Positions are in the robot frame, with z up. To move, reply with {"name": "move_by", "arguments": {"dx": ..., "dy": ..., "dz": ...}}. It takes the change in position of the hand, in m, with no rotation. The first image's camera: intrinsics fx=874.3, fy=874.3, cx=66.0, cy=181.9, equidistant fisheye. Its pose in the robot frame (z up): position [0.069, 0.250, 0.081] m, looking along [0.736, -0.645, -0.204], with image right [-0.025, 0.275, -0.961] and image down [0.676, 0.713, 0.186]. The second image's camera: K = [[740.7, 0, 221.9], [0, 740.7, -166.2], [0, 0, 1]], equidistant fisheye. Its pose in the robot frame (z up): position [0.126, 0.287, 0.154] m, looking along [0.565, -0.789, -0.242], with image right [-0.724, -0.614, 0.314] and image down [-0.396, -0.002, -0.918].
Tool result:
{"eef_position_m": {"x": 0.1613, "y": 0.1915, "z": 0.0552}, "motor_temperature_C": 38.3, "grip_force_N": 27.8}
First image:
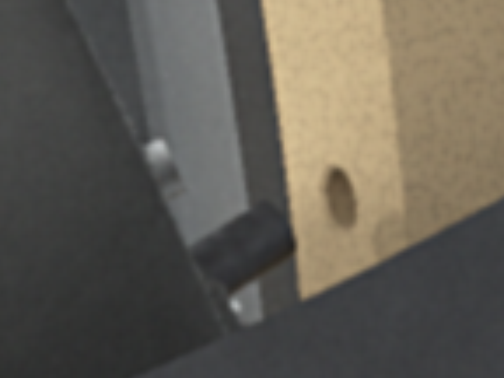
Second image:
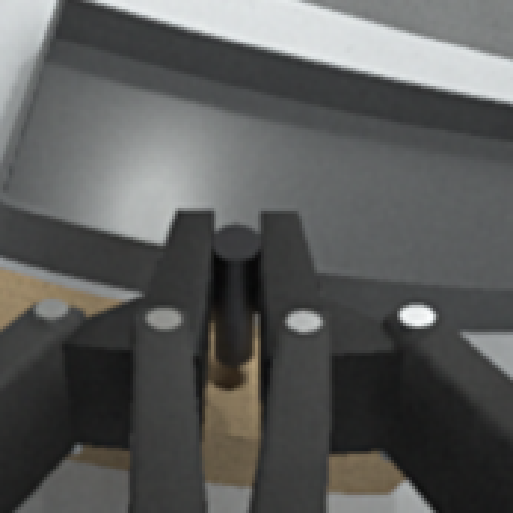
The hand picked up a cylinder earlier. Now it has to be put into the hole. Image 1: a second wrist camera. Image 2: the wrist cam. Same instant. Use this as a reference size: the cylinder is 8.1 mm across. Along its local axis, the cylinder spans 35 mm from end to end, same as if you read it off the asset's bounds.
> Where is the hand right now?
{"x": 0.1613, "y": 0.1915, "z": 0.0552}

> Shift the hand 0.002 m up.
{"name": "move_by", "arguments": {"dx": 0.0000, "dy": 0.0000, "dz": 0.0020}}
